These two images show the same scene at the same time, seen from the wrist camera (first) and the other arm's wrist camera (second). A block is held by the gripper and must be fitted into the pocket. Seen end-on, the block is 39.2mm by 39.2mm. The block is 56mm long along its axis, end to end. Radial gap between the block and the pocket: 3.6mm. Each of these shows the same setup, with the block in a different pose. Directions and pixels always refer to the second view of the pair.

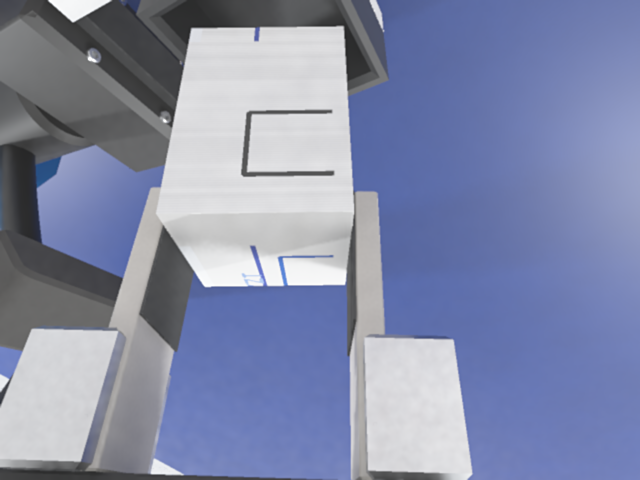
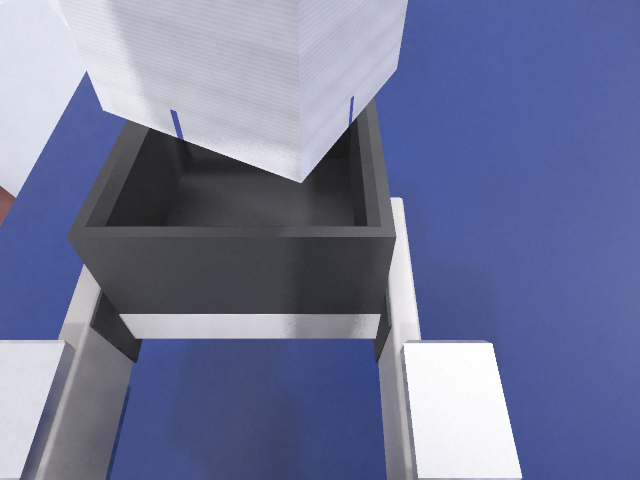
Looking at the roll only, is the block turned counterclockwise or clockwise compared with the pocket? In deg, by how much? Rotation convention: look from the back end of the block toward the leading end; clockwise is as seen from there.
clockwise, 28°
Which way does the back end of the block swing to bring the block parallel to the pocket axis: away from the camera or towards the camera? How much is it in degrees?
0°
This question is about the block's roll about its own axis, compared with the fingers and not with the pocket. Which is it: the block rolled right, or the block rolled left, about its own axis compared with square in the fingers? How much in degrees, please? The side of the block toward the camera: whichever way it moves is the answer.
0°
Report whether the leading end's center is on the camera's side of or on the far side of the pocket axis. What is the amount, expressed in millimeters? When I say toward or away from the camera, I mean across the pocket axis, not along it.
camera's side, 1.4 mm
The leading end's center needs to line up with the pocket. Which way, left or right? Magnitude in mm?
left, 3.5 mm
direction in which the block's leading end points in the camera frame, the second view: [-0.02, 0.66, 0.75]
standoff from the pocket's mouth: 11.7 mm

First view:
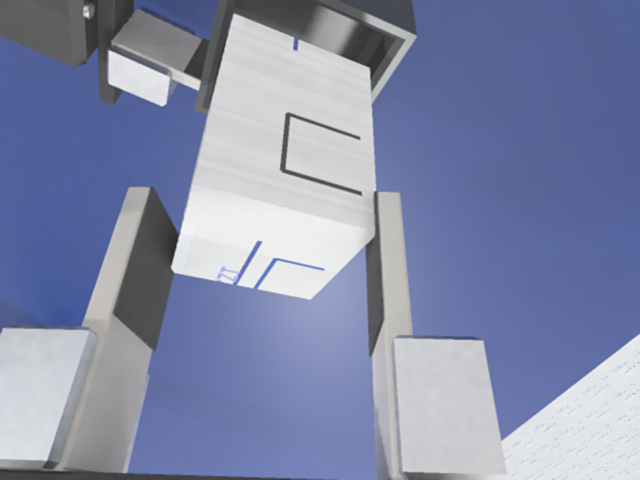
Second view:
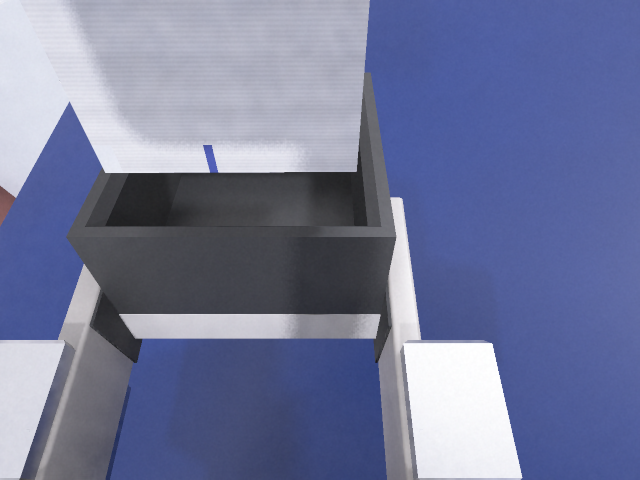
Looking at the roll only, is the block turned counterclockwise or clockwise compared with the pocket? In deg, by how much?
0°
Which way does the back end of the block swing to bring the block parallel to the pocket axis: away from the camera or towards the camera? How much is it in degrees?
0°
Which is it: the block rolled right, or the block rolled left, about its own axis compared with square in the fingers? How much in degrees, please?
left, 23°
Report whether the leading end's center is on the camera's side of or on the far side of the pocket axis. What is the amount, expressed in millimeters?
camera's side, 3.3 mm
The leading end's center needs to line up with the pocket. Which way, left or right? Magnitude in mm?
left, 0.2 mm
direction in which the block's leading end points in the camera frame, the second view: [0.01, 0.66, 0.75]
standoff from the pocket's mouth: 9.8 mm

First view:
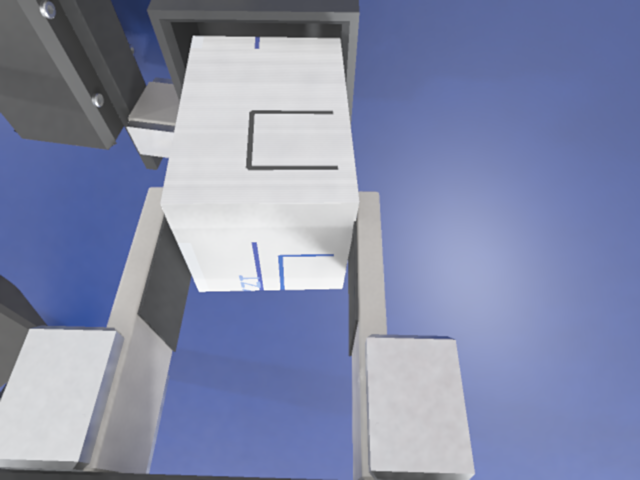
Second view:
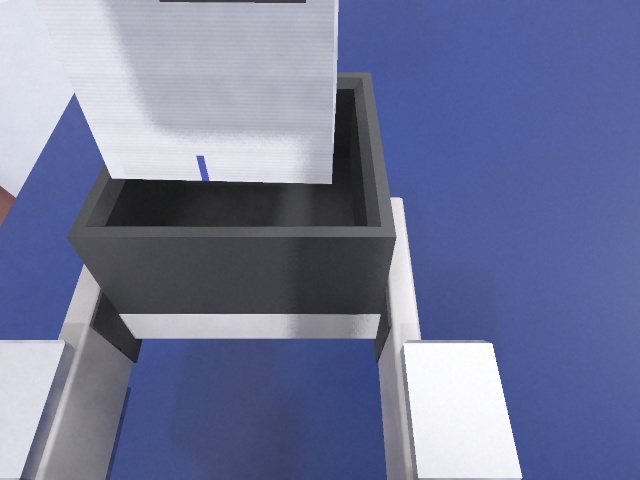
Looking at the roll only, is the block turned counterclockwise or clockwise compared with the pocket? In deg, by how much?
clockwise, 3°
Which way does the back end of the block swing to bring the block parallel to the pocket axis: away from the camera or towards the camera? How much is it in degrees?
towards, 4°
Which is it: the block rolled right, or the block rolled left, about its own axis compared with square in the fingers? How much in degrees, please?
left, 3°
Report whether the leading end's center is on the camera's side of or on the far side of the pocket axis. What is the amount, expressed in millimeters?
far side, 2.6 mm
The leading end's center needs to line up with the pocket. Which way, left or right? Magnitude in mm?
right, 1.3 mm
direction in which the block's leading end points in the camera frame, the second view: [0.01, 0.71, 0.71]
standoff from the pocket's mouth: 1.8 mm

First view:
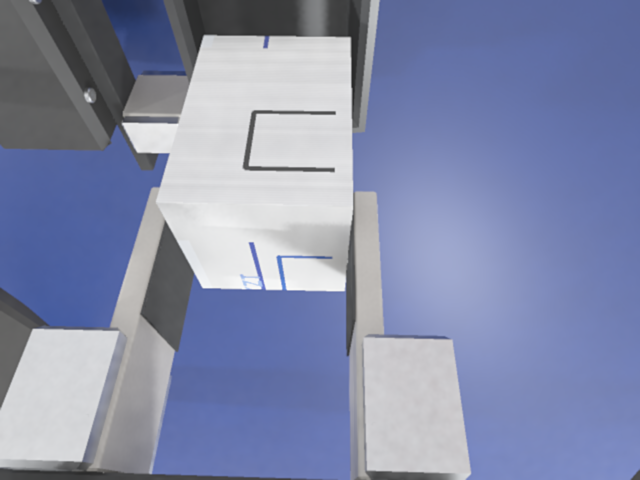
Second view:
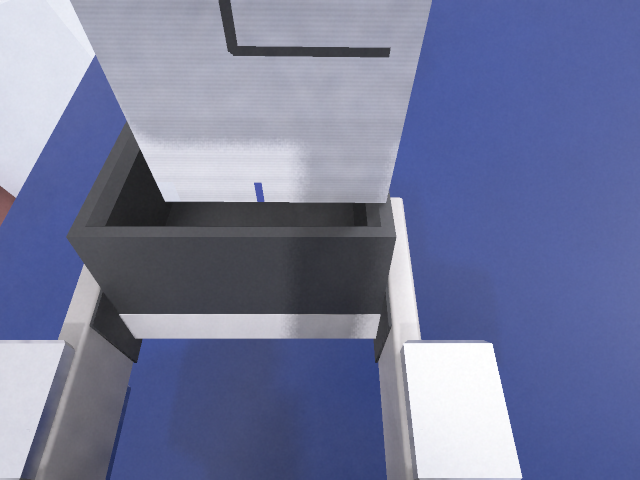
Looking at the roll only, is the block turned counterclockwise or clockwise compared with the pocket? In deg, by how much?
0°
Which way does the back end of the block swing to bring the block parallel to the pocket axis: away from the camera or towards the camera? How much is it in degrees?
away, 8°
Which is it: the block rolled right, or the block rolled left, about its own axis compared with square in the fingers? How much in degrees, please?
0°
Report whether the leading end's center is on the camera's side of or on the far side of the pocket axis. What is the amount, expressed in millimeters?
camera's side, 1.3 mm
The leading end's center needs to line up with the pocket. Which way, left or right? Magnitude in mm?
left, 6.8 mm
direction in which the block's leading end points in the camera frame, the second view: [-0.01, 0.54, 0.84]
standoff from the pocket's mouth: 3.1 mm

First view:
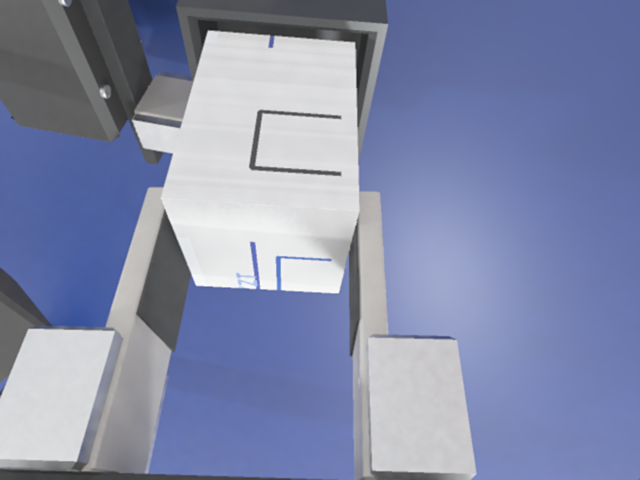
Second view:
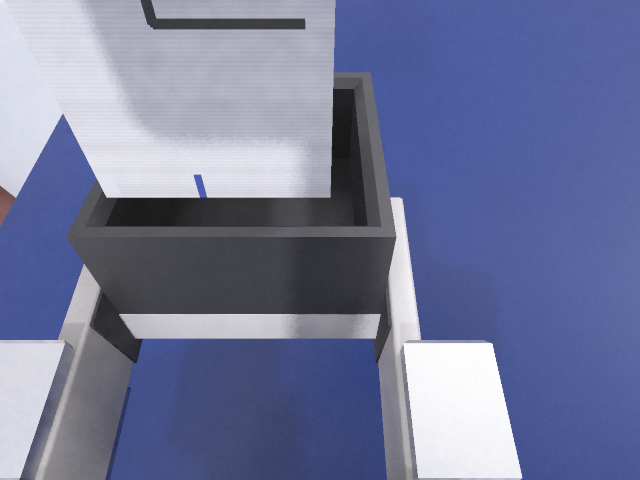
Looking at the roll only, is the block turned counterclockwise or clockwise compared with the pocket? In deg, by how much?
0°
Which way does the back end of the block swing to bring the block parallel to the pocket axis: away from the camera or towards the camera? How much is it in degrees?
0°
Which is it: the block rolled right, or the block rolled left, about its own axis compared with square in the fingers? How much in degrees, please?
left, 4°
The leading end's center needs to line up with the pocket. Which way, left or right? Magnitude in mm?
right, 3.0 mm
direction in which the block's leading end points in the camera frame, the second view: [0.00, 0.66, 0.75]
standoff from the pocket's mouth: 1.6 mm
